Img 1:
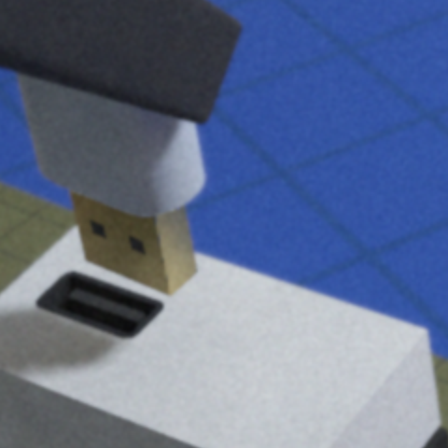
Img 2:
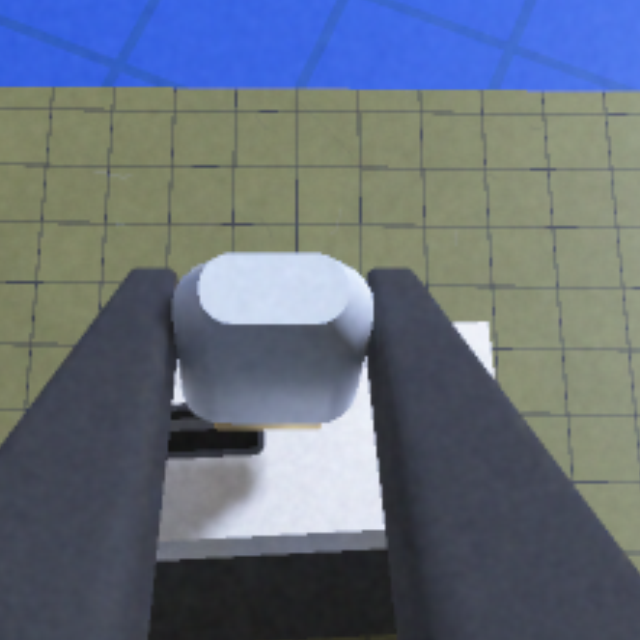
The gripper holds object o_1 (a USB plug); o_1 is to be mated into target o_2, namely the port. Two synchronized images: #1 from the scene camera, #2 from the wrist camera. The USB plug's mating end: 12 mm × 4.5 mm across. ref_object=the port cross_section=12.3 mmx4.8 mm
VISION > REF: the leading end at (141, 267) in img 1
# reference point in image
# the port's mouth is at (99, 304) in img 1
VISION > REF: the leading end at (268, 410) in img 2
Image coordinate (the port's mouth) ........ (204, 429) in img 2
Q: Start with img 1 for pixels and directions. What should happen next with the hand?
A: Twist the USB plug 3 degrees counterclockwise, as seen from its rear end. Shift the USB plug 5.1 mm left and 5.5 mm away from the camera. Then push it straight in.

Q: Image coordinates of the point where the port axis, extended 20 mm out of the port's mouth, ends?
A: (61, 155)

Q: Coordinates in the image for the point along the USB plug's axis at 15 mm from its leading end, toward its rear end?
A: (116, 151)

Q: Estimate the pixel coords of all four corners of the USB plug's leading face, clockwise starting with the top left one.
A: (84, 262), (112, 237), (199, 273), (171, 298)

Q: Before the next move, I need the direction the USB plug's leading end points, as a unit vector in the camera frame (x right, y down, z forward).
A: [0.09, 0.85, 0.52]

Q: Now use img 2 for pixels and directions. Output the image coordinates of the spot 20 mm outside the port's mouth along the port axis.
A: (197, 386)

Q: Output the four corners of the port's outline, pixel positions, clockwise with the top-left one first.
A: (150, 411), (255, 406), (257, 447), (151, 453)

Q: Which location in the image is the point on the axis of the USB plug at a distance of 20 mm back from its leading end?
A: (270, 361)

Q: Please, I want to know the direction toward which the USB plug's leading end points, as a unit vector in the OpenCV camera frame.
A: [-0.01, 0.45, 0.89]

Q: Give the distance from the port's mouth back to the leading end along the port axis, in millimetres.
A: 7.7 mm

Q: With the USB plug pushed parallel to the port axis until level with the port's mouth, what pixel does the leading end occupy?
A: (268, 425)

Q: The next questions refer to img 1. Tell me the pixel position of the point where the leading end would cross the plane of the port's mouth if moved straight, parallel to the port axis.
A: (154, 323)

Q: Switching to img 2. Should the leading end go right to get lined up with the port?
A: No

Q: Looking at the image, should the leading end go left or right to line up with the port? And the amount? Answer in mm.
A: Left, 7.5 mm
